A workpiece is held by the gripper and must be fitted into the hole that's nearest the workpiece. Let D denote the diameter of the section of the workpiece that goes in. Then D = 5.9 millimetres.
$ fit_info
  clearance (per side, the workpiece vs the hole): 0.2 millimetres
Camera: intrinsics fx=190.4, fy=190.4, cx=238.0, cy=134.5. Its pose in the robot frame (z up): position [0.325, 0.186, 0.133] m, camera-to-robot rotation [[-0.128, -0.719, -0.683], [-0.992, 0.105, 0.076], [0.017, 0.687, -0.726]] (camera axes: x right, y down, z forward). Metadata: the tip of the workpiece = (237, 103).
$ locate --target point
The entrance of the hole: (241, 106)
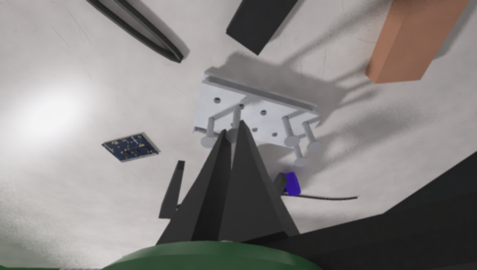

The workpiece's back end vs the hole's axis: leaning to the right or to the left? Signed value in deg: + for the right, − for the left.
-2.6
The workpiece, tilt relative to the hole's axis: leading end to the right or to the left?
Right
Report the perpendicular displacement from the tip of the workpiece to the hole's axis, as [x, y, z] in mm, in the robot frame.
[-4.8, -2.3, 0.0]
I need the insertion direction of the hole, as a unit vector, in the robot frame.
[0.00, 0.00, -1.00]
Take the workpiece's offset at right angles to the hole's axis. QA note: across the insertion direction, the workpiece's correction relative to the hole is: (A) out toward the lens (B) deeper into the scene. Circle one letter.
B
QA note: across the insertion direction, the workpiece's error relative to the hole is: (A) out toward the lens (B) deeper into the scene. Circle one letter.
A
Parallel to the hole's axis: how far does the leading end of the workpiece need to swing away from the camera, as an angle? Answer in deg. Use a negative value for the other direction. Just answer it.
-6.6
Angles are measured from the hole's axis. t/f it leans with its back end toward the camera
true
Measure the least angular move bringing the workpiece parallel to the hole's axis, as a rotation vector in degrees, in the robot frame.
[2, -7, 0]
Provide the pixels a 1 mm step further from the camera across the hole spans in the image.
0.9
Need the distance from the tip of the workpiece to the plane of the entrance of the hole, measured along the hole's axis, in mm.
1.7
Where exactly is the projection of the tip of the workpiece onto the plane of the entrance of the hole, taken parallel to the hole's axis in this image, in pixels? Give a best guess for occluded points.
(237, 102)
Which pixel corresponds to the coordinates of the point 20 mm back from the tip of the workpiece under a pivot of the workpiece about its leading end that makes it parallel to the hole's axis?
(238, 118)
